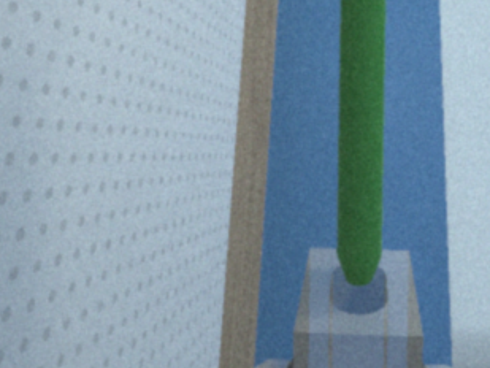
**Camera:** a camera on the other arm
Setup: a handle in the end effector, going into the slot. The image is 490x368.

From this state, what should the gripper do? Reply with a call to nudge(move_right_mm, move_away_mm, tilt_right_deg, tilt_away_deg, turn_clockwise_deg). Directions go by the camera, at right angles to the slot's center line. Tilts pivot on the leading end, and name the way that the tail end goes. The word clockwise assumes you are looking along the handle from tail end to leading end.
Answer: nudge(0.0, 0.0, 0, 0, 0)
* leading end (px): [358, 272]
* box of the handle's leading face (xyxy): [345, 260, 372, 286]
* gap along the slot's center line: 1.9 mm
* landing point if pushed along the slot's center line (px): [358, 286]
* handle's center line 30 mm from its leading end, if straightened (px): [362, 59]
